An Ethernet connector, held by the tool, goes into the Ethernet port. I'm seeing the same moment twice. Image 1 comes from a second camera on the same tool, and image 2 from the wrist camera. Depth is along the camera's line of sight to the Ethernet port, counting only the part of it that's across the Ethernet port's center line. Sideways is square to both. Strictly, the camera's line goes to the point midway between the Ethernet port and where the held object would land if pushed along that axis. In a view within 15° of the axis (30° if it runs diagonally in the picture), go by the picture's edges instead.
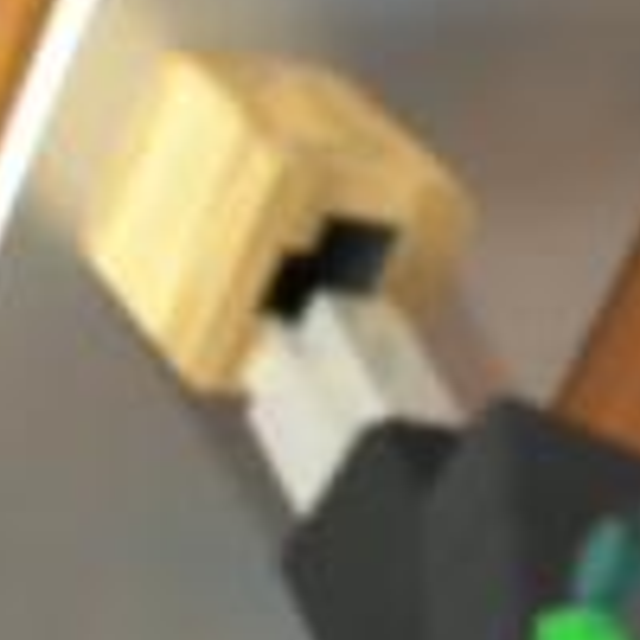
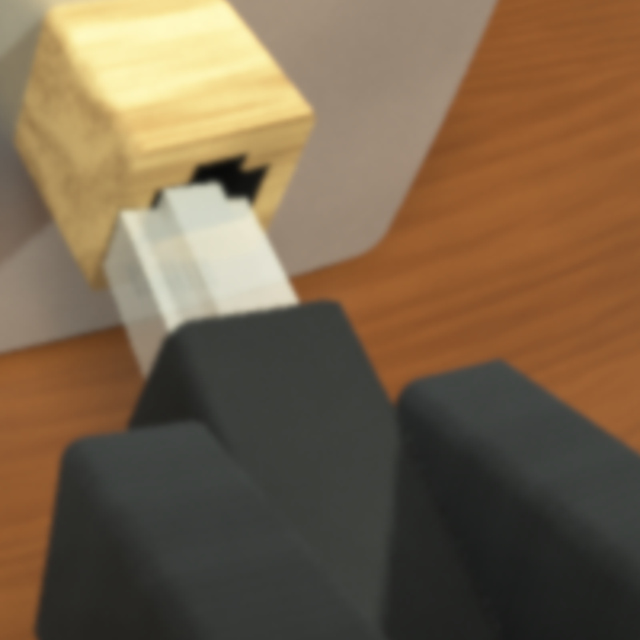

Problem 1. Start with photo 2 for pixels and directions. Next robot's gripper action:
Swing the Ethernet connector's rear end 5° right and 8° to the far side, pivoting on its tip. Move the Ethernet connector 3.4 mm right and 2.8 mm to the far side. Then guide it straight in.
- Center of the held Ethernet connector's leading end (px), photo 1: (320, 356)
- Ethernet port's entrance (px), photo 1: (332, 290)
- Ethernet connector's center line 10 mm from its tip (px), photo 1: (370, 450)
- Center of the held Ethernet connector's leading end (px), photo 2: (174, 231)
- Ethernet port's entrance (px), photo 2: (203, 205)
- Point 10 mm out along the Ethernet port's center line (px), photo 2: (256, 288)
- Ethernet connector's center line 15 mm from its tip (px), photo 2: (232, 364)
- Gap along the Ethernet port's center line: 2.2 mm
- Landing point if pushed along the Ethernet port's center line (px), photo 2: (162, 213)
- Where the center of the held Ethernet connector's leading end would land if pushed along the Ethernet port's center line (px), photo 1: (306, 340)
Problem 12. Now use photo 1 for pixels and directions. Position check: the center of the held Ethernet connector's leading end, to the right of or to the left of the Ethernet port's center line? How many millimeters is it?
3.8 mm left
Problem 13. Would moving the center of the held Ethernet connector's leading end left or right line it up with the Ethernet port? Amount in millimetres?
3.8 mm right
